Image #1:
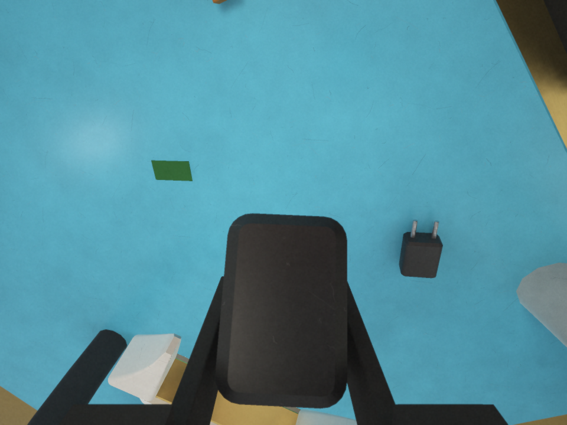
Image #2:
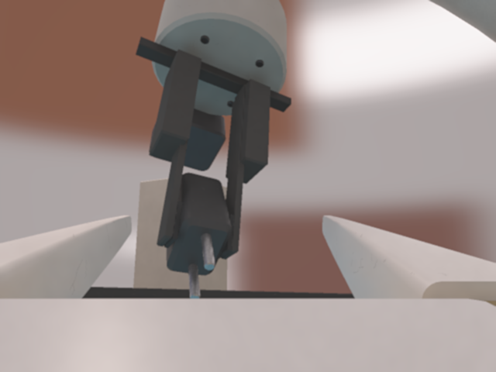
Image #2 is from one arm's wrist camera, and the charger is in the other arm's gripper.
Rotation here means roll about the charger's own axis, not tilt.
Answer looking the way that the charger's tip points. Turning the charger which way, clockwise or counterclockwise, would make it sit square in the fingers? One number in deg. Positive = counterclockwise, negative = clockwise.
+2.6
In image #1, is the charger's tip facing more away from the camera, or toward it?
away
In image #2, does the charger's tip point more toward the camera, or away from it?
toward
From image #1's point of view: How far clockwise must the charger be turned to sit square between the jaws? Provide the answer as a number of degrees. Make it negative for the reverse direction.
-2.6
